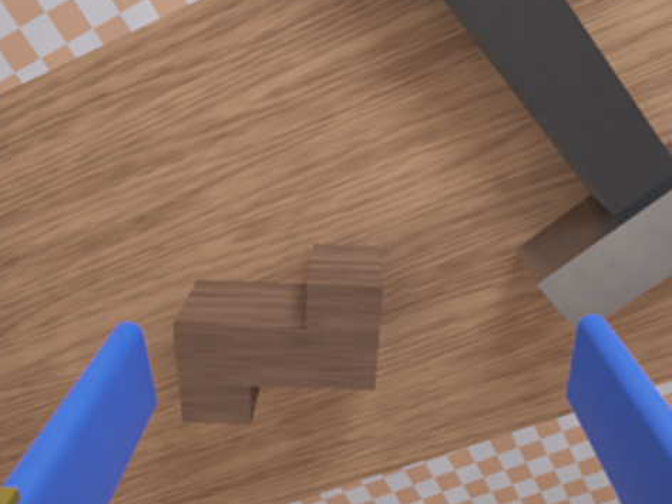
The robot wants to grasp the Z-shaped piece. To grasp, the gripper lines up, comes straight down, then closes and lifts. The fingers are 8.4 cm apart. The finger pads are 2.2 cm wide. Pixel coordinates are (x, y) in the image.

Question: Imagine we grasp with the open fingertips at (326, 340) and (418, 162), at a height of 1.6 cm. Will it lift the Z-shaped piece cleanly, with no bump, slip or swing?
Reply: No.
